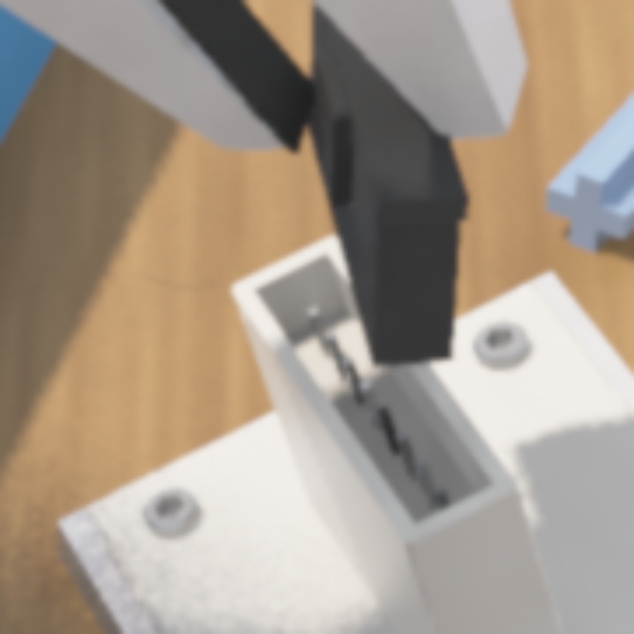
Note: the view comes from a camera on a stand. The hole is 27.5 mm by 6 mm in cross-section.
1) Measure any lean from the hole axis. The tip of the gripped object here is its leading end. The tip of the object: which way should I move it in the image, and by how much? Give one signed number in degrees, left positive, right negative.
-16°
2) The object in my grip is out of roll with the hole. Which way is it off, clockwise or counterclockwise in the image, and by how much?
Clockwise, by 15°.
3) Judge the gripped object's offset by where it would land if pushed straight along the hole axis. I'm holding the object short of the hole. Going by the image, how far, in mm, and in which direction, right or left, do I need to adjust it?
3.6 mm, left
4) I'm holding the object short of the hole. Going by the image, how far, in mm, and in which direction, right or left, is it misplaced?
3.6 mm, right
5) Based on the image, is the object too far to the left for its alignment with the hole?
No
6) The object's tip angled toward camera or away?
toward
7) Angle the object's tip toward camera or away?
away
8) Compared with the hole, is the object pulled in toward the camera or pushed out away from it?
Pushed out
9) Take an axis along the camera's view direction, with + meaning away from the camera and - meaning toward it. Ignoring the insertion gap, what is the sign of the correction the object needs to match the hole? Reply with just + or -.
-
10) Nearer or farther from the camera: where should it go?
nearer
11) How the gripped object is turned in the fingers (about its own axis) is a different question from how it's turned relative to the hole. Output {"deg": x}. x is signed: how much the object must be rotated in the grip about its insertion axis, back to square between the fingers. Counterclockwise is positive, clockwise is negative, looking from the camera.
{"deg": -35}
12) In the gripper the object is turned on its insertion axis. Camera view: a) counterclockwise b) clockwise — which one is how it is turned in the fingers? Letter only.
a
